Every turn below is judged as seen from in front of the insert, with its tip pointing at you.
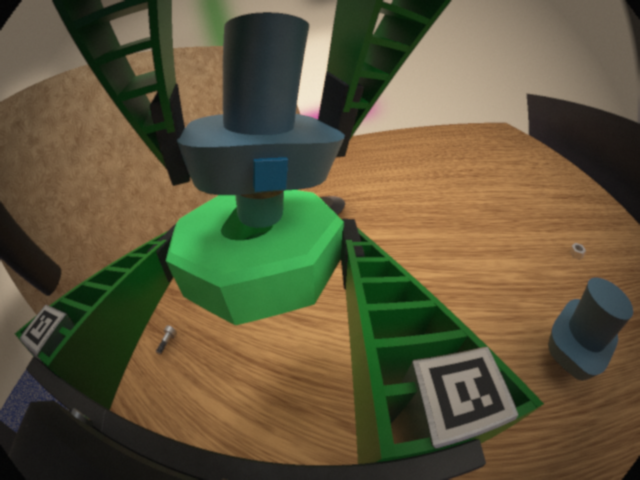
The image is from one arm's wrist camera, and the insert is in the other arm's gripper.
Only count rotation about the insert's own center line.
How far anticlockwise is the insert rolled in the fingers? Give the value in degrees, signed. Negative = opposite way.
3.5
